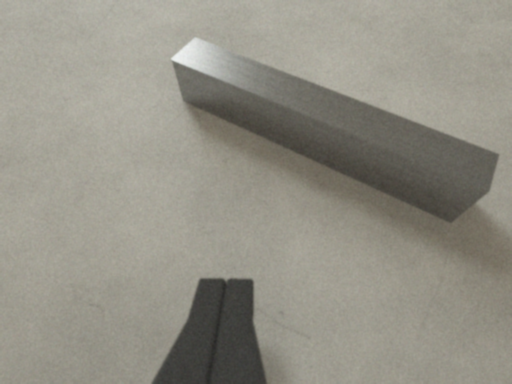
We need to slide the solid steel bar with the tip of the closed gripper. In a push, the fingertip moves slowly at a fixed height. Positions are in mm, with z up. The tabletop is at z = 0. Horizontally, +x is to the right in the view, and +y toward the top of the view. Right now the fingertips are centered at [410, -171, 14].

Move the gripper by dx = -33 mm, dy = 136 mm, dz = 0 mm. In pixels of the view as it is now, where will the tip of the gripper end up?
[174, 26]

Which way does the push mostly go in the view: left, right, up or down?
up

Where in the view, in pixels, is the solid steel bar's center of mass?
[312, 122]

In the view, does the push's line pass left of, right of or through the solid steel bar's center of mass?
Left of it

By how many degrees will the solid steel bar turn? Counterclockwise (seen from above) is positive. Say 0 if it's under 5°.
-11
